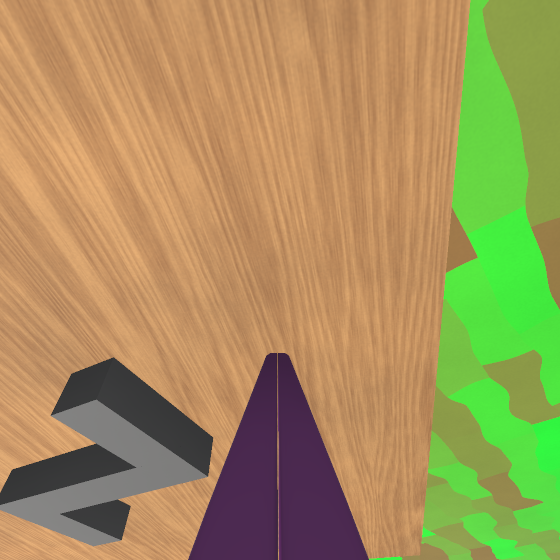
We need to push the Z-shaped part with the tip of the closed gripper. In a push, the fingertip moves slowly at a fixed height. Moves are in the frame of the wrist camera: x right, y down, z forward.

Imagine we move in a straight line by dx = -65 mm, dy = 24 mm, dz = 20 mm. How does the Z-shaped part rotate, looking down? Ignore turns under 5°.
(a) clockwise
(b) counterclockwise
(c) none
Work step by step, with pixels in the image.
The push goes from [277, 356] to [110, 408].
In the image, it goes mostly left.
The center of mass is at [101, 472].
The push's line passes above the center of mass.
Pushing left, above the center of mass, turns it counterclockwise.
Answer: b

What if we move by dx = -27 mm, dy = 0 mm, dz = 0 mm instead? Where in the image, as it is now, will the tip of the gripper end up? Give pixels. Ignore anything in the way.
[197, 356]
